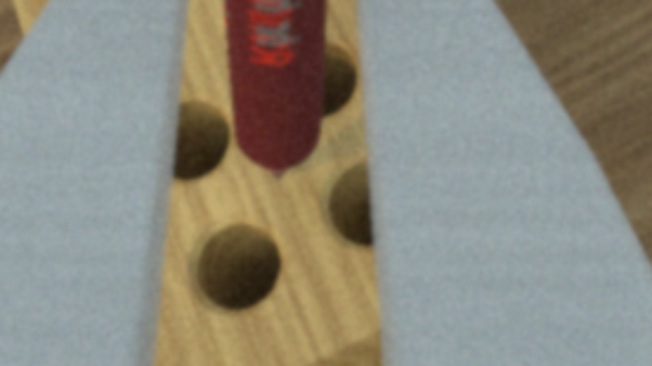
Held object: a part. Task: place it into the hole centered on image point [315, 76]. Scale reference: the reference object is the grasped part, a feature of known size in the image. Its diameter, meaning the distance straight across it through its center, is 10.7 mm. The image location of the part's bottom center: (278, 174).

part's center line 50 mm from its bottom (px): (275, 22)
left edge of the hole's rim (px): (274, 80)
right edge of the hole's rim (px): (355, 73)
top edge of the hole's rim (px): (314, 38)
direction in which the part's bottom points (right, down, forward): [0.00, 0.51, 0.86]
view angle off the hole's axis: 25°
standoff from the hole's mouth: 1 mm
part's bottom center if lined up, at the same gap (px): (313, 73)
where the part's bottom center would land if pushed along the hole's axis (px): (280, 177)
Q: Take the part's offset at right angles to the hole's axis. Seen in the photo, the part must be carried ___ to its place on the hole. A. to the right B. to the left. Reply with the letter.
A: A
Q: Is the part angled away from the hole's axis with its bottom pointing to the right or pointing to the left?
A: left
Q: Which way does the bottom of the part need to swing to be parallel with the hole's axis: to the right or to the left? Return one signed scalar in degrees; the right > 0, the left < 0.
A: 14
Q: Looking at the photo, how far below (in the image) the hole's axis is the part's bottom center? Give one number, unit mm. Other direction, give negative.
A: 14
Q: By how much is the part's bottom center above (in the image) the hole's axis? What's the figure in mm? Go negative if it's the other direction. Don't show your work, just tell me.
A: -14
